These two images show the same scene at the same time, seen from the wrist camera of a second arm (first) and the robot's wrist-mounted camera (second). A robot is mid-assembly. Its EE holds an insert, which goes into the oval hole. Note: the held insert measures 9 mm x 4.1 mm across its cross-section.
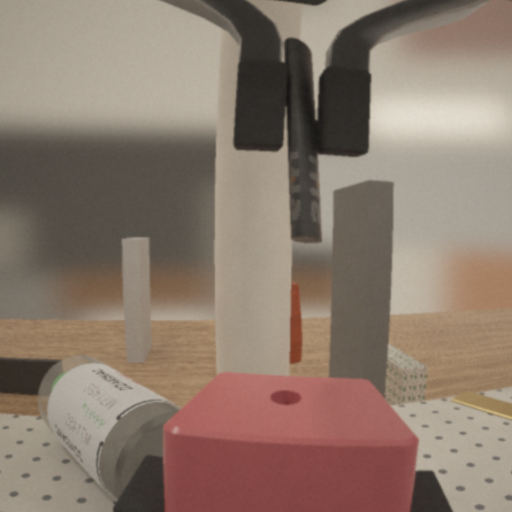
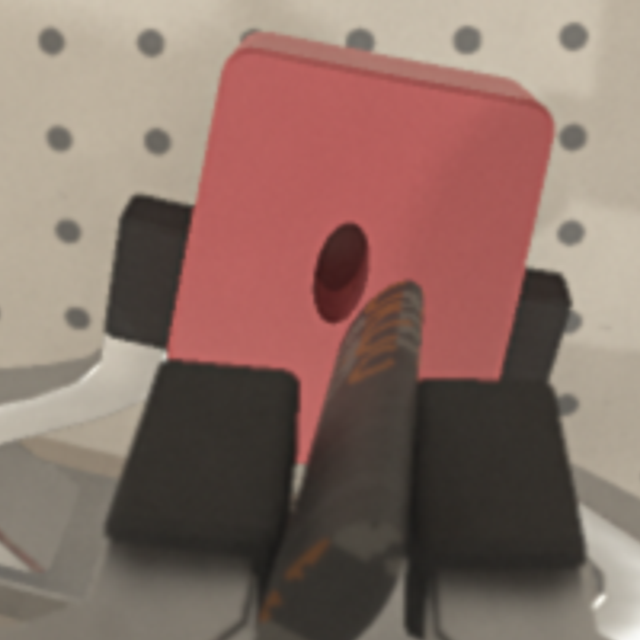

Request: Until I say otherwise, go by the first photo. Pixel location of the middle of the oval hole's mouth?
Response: (285,397)

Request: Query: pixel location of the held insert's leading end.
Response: (307,240)

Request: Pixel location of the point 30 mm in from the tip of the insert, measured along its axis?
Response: (299,70)

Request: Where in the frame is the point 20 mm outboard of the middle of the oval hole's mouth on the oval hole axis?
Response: (292,263)

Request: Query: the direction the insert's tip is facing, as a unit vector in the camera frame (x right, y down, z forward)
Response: [0.04, 1.00, -0.05]

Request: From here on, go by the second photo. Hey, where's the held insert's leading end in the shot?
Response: (379,335)

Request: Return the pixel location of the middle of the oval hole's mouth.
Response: (341,273)

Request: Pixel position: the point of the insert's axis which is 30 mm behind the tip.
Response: (337,552)

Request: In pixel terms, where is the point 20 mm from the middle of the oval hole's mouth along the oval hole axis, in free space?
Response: (340,353)

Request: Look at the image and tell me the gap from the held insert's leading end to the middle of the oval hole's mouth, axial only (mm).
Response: 24 mm

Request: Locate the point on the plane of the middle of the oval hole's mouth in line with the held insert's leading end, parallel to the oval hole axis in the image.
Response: (371,243)

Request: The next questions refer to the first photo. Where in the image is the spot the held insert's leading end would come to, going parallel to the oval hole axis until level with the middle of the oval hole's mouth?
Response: (299,393)

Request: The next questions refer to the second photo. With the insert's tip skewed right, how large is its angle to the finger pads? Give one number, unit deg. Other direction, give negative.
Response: +3

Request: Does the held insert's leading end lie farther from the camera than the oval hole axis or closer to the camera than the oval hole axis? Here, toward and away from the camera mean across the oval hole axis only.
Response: closer

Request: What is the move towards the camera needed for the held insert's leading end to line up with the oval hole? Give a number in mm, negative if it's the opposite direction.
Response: -3

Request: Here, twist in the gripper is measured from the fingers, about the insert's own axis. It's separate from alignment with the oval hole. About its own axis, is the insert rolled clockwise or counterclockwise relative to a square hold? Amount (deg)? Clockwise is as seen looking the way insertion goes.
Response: clockwise, 29°

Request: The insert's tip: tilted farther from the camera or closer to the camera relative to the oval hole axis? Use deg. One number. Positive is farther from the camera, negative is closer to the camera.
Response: +1

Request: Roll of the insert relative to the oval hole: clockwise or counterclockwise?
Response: clockwise

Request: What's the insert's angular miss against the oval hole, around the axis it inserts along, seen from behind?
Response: 21 degrees clockwise

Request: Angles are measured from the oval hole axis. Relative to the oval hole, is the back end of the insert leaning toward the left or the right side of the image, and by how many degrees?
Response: Toward the left side, 5 degrees

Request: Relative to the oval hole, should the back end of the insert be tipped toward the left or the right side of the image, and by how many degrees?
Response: Toward the right side, 5 degrees
